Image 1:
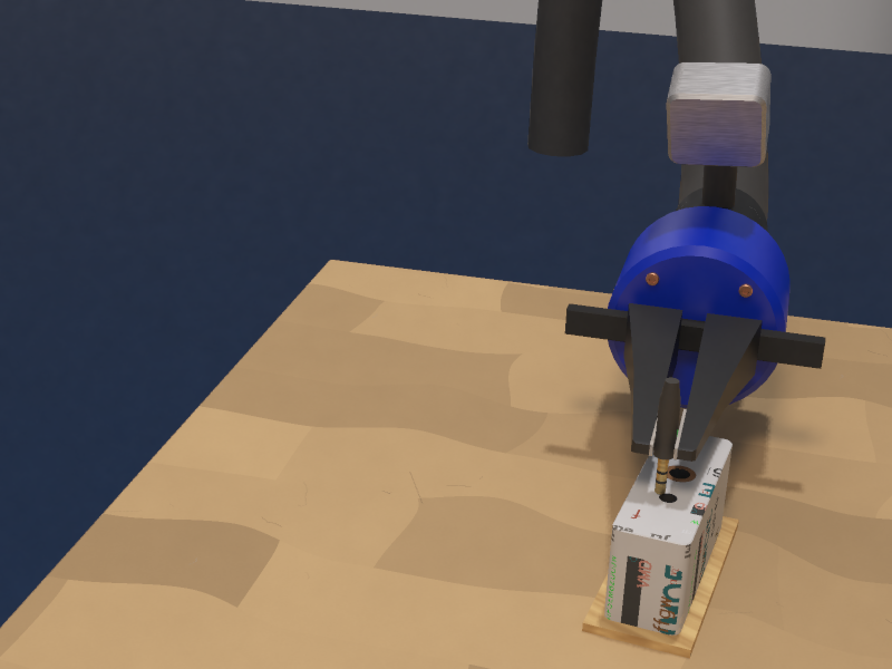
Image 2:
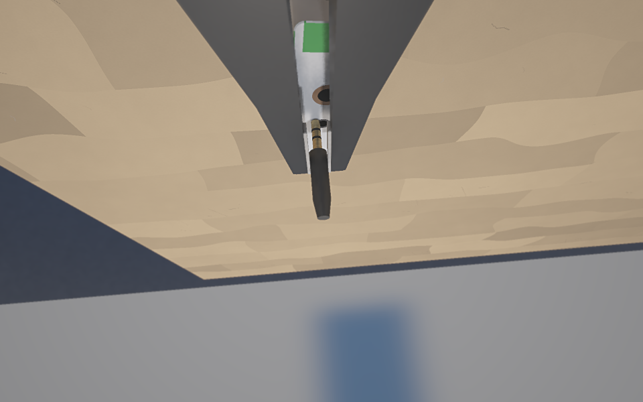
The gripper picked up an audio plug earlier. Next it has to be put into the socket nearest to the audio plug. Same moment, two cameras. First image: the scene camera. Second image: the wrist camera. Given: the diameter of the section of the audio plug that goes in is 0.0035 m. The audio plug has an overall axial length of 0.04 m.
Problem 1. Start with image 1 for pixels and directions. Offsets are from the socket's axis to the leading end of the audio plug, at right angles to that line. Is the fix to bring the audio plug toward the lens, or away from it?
Toward the lens, 2.3 mm.
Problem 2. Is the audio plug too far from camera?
Yes
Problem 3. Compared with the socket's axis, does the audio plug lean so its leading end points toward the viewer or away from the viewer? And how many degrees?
0 deg
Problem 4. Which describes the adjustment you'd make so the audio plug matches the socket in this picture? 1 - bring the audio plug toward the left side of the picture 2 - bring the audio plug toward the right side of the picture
2
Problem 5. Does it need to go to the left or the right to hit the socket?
right
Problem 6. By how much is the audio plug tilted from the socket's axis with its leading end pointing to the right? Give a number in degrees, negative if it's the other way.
0
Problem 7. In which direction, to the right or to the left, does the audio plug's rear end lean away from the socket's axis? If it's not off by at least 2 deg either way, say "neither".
neither
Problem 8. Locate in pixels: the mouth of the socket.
(668, 498)
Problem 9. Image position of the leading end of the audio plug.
(659, 492)
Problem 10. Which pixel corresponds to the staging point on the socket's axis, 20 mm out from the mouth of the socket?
(674, 443)
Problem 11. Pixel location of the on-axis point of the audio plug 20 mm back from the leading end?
(665, 438)
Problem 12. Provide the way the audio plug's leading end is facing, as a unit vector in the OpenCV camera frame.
[-0.03, 0.91, 0.42]
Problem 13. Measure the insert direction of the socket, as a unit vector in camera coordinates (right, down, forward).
[-0.03, 0.91, 0.42]
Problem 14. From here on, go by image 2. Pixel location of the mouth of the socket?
(322, 123)
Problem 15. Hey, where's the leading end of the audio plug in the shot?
(315, 121)
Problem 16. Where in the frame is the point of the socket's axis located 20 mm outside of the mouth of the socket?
(327, 168)
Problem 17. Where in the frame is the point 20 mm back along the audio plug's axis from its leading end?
(319, 166)
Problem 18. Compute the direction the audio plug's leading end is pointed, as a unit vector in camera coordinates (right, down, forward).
[-0.08, -0.93, 0.37]
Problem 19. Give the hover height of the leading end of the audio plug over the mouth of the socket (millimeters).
0.2
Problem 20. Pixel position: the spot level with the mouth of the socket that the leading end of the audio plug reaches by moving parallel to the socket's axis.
(315, 120)
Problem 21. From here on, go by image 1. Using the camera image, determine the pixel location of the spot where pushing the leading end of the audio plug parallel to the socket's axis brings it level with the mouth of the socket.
(659, 493)
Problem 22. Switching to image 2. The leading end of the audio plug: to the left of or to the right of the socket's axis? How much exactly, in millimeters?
2.9 mm left
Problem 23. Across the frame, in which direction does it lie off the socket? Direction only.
left
